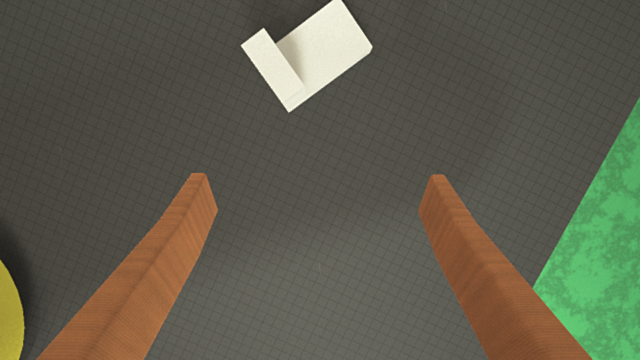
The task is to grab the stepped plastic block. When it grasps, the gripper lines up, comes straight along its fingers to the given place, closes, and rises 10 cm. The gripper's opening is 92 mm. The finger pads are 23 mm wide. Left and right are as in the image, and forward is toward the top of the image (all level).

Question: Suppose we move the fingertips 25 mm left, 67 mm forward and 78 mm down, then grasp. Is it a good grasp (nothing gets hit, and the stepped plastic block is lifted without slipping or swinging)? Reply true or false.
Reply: true

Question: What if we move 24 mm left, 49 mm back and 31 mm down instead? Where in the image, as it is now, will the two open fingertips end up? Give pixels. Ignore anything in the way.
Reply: [194, 271] and [357, 272]

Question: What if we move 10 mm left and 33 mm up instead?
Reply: [138, 208] and [433, 210]

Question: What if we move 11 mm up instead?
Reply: [201, 197] and [434, 199]

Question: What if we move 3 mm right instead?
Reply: [218, 193] and [430, 194]
